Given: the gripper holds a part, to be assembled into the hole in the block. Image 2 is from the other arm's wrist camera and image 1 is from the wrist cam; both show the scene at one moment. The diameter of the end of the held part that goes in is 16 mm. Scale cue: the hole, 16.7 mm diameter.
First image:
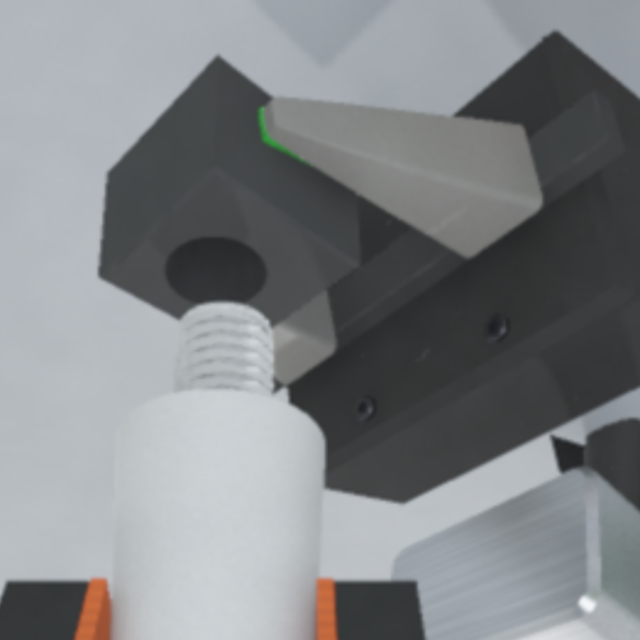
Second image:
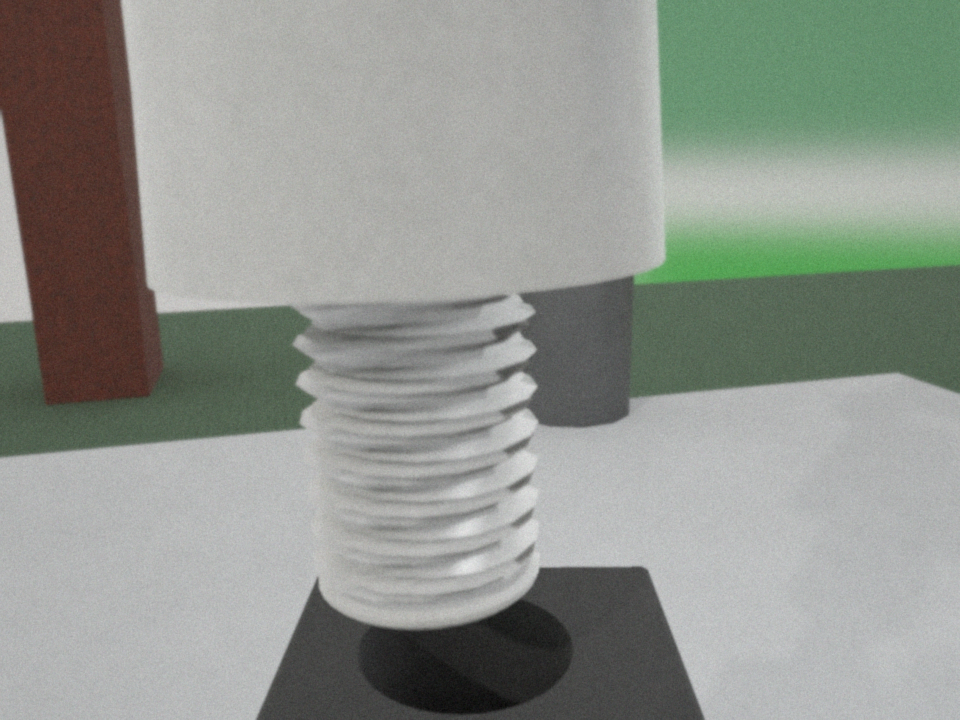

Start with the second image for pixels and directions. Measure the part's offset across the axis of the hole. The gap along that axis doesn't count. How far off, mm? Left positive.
2.5 mm

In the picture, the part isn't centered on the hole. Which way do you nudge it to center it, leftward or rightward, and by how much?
Rightward, 2.5 mm

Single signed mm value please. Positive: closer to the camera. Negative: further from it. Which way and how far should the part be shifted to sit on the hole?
-3.7

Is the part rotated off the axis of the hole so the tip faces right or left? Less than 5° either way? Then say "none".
none
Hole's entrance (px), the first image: (216, 273)
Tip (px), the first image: (225, 331)
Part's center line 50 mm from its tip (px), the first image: (215, 618)
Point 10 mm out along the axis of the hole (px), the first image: (215, 323)
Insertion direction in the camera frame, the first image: [-0.02, -0.91, 0.41]
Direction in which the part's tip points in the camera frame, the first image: [0.00, -0.92, 0.40]
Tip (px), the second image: (429, 573)
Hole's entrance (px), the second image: (465, 645)
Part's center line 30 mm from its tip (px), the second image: (404, 136)
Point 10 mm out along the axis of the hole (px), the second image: (462, 526)
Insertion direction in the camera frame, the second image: [0.02, 0.97, 0.23]
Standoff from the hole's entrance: 8.1 mm
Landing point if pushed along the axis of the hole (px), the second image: (432, 675)
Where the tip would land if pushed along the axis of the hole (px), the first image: (226, 291)
